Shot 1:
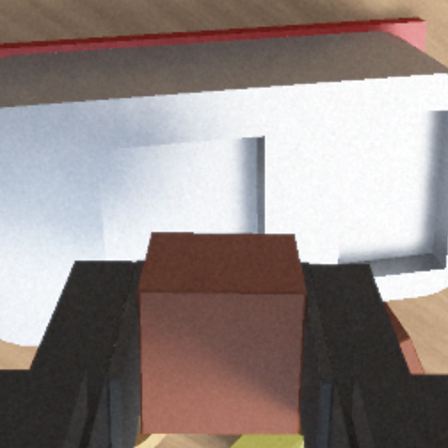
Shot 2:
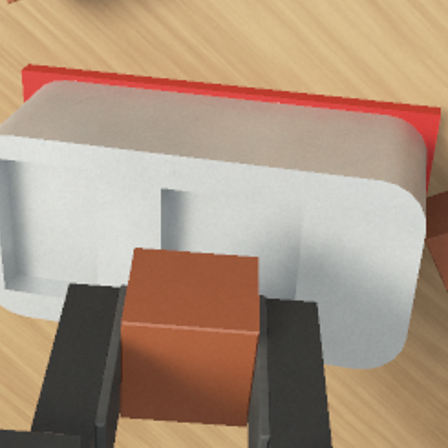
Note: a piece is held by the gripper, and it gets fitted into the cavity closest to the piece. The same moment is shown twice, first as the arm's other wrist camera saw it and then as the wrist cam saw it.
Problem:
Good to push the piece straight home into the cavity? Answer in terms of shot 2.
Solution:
No. Swing the piece's tail end 11° left, pivoting on its leading end. Turn it 3° counterclockwise, as seen from its tail end. Move the piece 3.9 mm right and 3.1 mm farther from the camera. Then slide it straight in.
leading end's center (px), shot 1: (222, 297)
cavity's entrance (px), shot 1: (185, 219)
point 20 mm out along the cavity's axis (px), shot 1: (201, 269)
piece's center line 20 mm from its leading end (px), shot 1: (221, 356)
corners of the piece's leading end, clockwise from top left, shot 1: (151, 231), (294, 233), (289, 359), (153, 358)
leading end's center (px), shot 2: (192, 298)
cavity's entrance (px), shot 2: (228, 258)
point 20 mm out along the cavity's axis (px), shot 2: (209, 308)
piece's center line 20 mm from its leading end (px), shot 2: (187, 367)
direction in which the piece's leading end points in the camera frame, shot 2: [0.04, -0.58, 0.81]
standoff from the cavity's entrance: 23.4 mm
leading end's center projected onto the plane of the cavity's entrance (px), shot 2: (216, 241)
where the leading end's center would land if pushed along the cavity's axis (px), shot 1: (201, 236)
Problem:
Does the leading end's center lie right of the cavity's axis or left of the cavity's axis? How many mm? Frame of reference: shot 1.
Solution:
right, 1.8 mm
